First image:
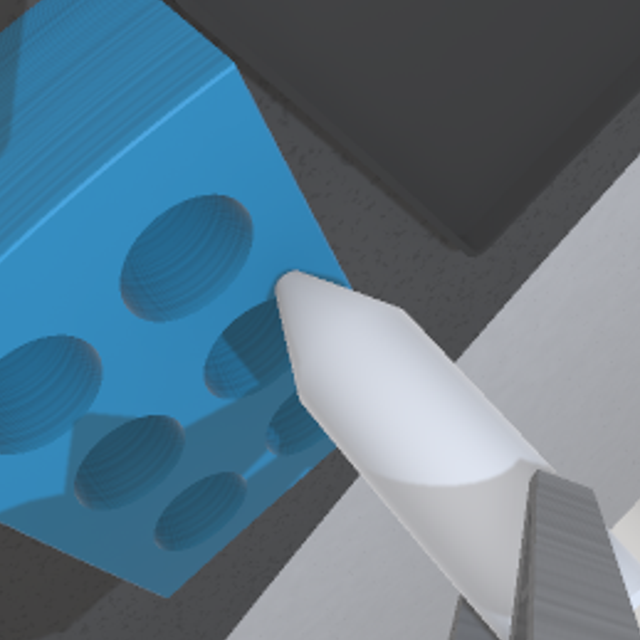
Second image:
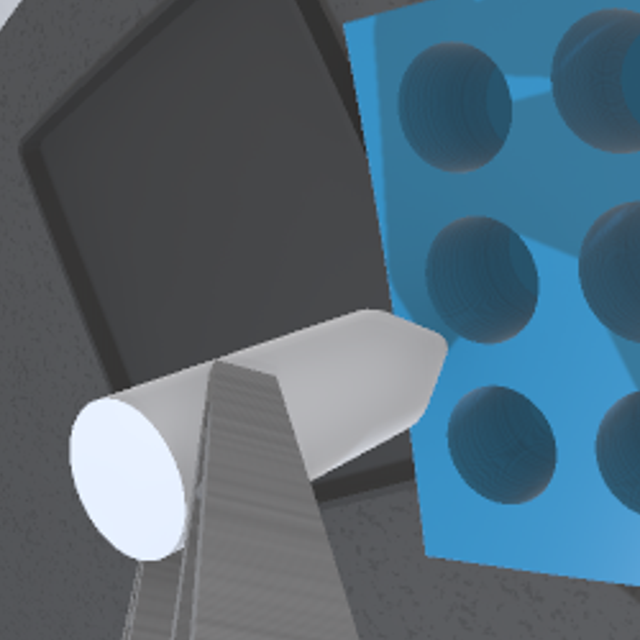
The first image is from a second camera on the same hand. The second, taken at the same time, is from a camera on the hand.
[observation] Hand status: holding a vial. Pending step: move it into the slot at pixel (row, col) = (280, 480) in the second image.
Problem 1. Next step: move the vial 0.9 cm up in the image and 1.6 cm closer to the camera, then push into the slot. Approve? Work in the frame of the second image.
Yes. It's already straight, so go ahead.
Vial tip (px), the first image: (288, 283)
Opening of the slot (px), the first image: (259, 349)
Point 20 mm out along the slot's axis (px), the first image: (313, 413)
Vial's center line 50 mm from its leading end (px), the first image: (448, 465)
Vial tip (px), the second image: (434, 346)
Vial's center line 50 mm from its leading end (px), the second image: (289, 410)
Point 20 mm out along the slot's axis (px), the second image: (430, 300)
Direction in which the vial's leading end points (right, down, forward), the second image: [0.69, -0.25, 0.68]
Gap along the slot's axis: 0.2 cm
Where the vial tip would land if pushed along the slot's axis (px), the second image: (439, 344)
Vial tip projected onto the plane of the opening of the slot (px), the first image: (283, 278)

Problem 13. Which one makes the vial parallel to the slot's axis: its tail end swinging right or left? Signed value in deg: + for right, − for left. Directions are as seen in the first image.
+1
